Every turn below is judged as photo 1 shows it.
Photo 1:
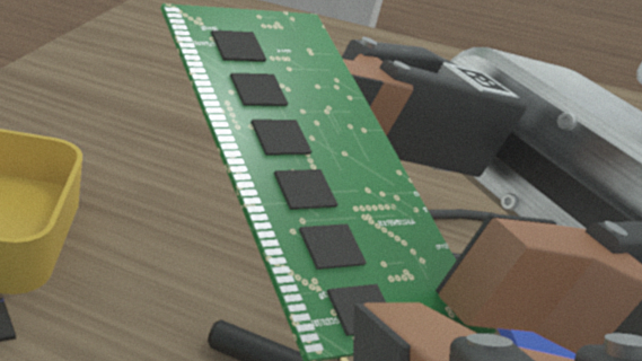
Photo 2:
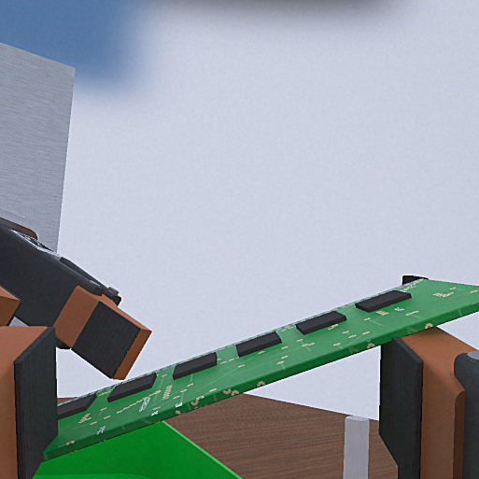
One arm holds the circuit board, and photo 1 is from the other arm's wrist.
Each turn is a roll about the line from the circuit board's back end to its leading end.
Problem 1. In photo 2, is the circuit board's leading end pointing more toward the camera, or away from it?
away
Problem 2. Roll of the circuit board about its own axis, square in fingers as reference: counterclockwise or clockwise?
clockwise
